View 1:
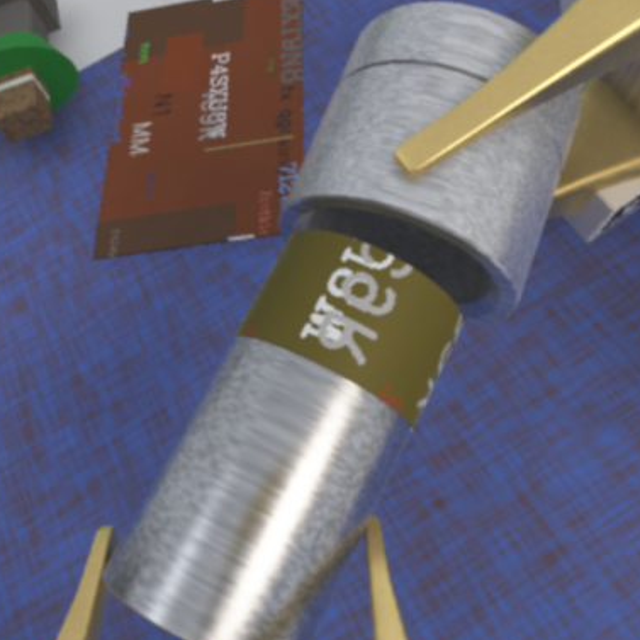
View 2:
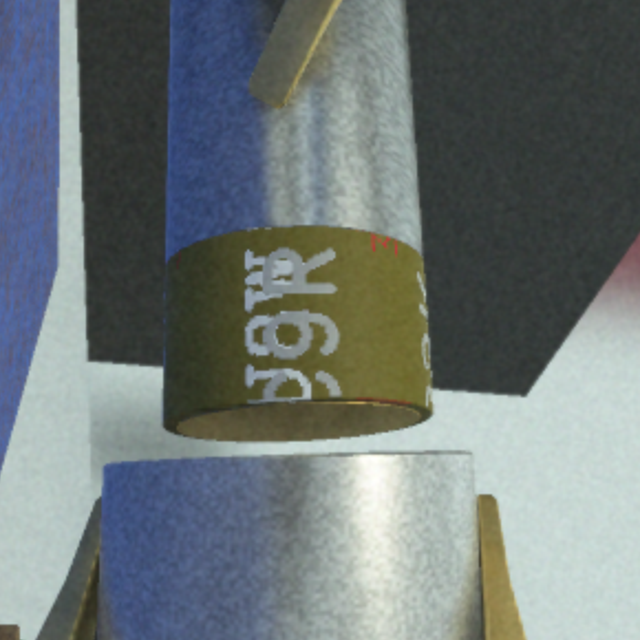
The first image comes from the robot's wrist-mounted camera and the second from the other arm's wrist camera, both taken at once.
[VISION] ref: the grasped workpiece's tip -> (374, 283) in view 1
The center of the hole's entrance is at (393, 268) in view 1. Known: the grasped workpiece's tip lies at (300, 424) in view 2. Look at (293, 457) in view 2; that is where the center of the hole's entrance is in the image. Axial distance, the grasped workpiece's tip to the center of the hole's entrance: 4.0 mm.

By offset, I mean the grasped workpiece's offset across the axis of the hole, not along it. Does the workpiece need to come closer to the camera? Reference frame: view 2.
Yes.
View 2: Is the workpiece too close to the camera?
No.
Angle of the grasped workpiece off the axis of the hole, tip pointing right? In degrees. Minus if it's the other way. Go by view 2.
0.9
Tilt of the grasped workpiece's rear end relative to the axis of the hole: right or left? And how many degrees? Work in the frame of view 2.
Left, 0.9°
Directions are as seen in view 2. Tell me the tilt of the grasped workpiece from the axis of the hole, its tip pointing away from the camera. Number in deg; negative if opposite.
-5.8
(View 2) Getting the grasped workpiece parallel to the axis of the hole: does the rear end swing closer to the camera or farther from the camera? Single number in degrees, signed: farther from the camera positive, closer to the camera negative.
-5.8
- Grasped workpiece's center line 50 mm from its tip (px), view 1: (233, 556)
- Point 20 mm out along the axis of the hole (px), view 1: (353, 374)
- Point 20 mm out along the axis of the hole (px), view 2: (292, 294)
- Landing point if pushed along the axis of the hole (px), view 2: (300, 458)
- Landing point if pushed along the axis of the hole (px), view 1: (382, 263)
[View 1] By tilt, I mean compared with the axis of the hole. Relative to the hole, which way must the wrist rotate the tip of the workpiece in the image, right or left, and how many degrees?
Left, 5.6 degrees
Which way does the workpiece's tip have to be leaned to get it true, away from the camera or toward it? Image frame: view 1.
Away
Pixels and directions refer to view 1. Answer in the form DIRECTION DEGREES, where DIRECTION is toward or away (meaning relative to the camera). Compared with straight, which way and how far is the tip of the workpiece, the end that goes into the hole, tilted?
toward 1.9
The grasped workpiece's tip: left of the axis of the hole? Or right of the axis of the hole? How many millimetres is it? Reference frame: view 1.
Left, 2.2 mm
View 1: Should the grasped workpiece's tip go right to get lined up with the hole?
Yes
